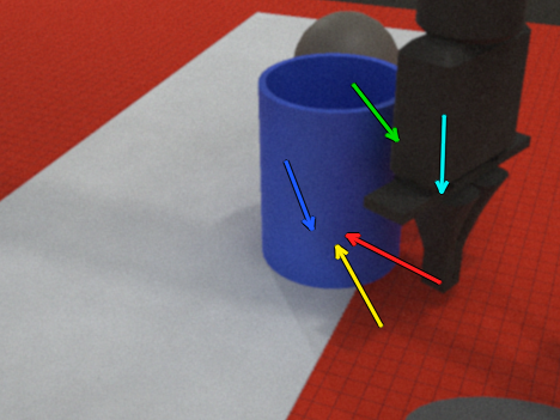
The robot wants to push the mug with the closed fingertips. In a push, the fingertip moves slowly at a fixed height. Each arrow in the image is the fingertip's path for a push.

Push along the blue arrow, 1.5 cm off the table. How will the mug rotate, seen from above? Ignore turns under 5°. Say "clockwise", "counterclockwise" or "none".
counterclockwise
